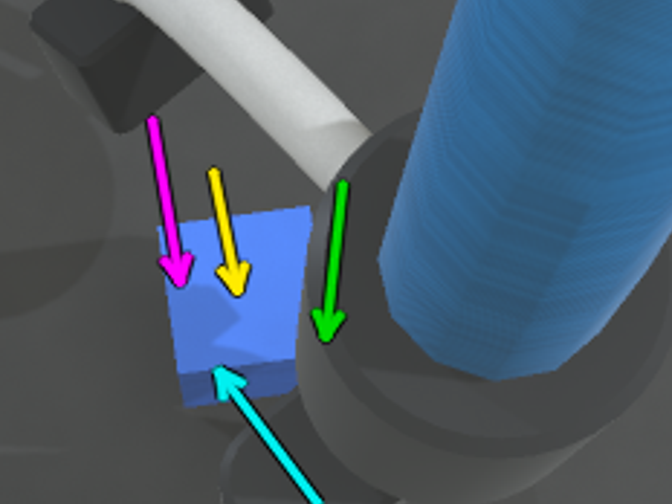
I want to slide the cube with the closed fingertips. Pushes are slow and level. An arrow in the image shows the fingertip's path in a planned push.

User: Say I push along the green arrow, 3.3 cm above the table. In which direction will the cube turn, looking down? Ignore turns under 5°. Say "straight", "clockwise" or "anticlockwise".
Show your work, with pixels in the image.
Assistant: The push goes from [342, 184] to [325, 336].
In the image, it goes mostly down.
The center of mass is at [244, 311]. Projected to the push's height, it's at [244, 302].
The push's line passes right of the center of mass.
Pushing down, right of the center of mass, turns it clockwise.
Answer: clockwise
